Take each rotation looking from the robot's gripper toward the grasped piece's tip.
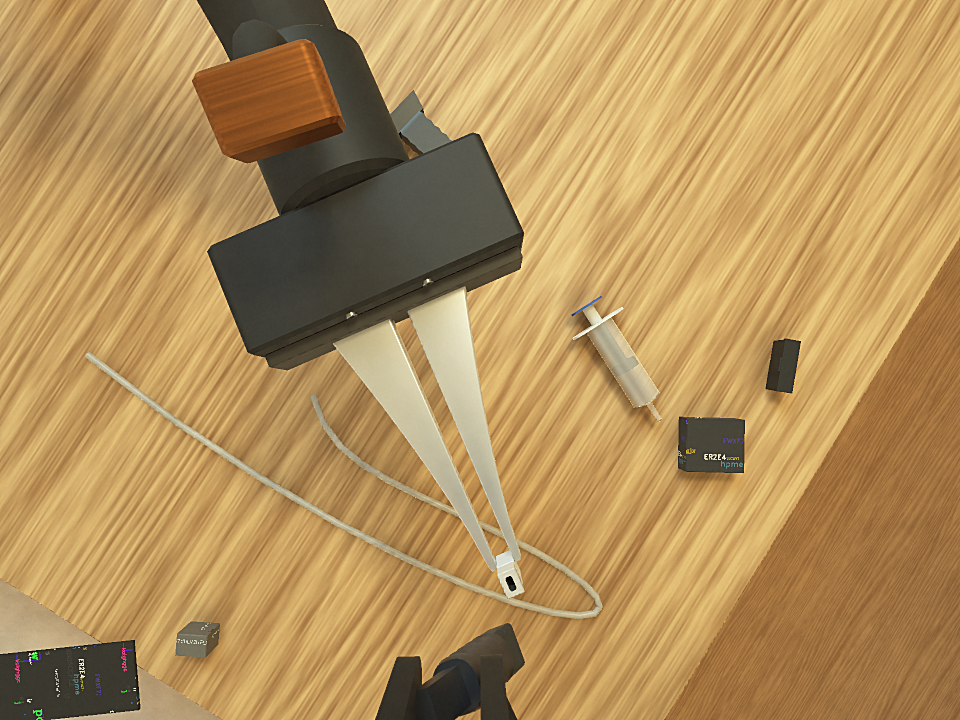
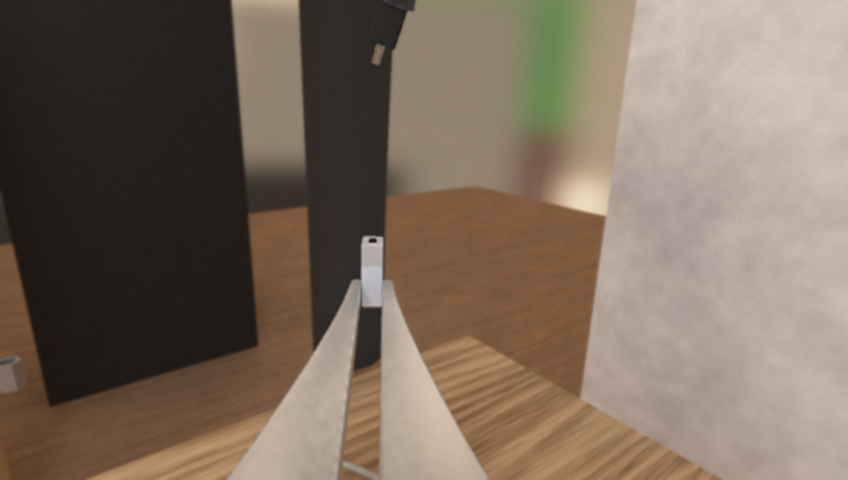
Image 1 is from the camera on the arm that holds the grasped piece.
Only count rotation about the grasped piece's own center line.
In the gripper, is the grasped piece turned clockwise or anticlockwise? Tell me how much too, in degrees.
anticlockwise, 21.6 degrees

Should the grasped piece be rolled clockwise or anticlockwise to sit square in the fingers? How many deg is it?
clockwise, 21.6 degrees
